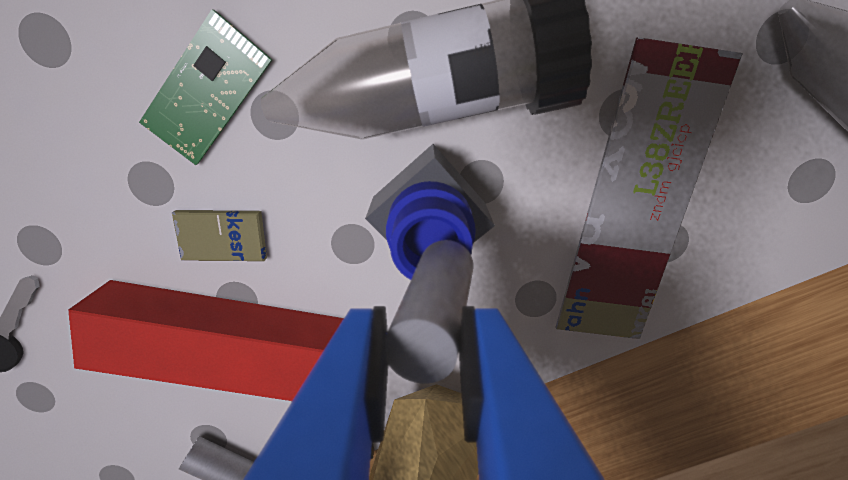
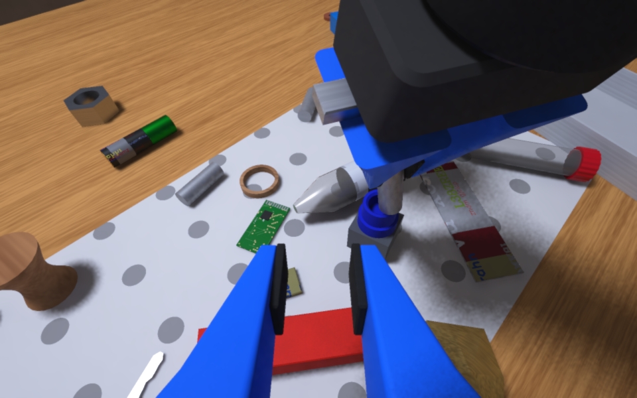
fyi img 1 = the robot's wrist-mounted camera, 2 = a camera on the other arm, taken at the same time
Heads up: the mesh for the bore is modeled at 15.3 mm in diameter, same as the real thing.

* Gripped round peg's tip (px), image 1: x=446, y=264
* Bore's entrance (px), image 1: x=431, y=248
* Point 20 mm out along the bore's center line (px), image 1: x=432, y=282
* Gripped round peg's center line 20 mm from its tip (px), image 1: x=435, y=301
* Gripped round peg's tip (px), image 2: x=390, y=205
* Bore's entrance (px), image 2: x=380, y=202
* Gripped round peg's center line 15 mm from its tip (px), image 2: x=390, y=190
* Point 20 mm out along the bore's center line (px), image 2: x=385, y=181
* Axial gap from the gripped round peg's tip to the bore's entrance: 1.4 mm
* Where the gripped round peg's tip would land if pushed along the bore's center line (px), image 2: x=390, y=206
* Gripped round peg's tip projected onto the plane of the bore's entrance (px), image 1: x=446, y=262

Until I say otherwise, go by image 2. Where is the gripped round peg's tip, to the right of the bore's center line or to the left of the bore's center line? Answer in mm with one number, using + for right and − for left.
5.9

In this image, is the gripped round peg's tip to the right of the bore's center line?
Yes

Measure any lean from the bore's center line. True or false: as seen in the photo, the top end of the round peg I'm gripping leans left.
True

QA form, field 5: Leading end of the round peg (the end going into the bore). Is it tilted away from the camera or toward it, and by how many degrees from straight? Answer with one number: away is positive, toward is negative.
6°

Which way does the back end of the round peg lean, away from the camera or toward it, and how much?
Toward the camera, 6 degrees.

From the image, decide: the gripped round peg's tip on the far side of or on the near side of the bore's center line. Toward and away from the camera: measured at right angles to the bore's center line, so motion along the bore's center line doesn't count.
Near side

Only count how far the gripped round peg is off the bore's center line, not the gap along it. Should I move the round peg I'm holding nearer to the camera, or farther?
I should move it farther.
